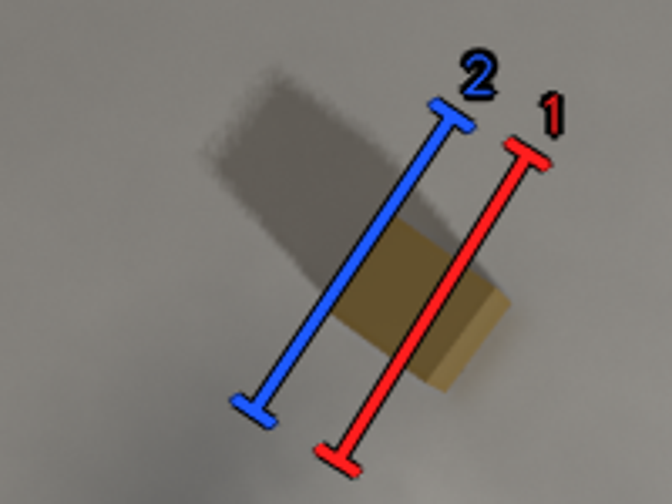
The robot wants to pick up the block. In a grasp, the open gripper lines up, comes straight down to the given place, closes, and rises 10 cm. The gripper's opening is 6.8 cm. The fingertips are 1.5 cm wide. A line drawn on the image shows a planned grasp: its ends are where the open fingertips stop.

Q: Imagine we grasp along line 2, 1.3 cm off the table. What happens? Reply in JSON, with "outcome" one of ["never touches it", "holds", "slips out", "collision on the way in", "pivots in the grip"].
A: {"outcome": "holds"}
